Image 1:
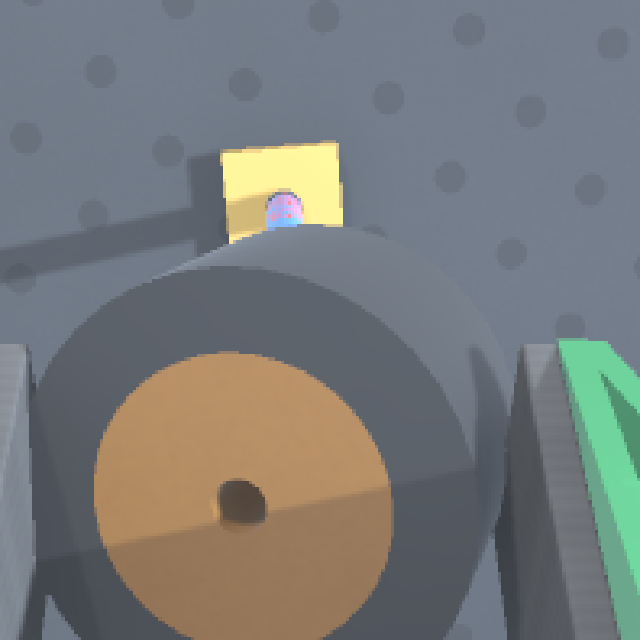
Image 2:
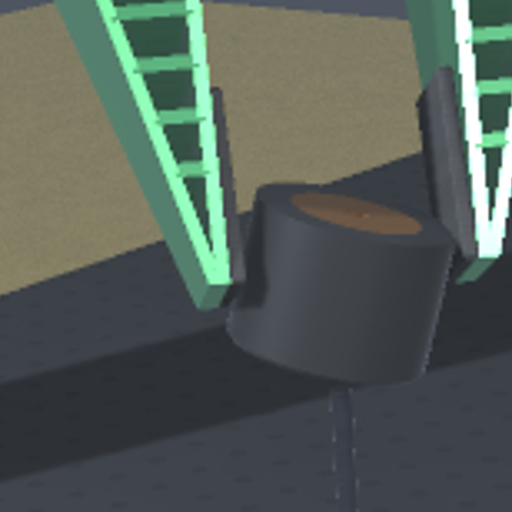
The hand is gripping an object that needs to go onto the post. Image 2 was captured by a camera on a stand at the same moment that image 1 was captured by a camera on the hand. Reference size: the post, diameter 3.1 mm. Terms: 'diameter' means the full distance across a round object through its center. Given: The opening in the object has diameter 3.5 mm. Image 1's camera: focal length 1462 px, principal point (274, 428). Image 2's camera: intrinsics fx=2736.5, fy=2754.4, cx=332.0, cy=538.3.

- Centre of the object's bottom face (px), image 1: (320, 421)
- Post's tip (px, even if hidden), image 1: (291, 402)
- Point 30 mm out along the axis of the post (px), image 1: (297, 542)
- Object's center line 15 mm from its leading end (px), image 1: (266, 478)
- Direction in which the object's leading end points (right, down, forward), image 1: [0.27, -0.25, 0.93]
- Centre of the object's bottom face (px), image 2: (324, 352)
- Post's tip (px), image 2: (340, 388)
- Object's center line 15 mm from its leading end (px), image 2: (347, 254)
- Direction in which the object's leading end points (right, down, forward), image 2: [-0.22, 0.92, 0.33]
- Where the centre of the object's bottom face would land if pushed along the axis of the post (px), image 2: (327, 389)
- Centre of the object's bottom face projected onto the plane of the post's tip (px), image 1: (318, 401)

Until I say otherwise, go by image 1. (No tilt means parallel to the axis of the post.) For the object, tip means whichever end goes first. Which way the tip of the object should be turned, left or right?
It should be turned to the left.

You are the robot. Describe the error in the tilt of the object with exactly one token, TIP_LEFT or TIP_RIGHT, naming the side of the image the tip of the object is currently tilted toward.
TIP_RIGHT

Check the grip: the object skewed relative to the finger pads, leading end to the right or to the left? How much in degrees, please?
15 degrees right

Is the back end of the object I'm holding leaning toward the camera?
Yes.
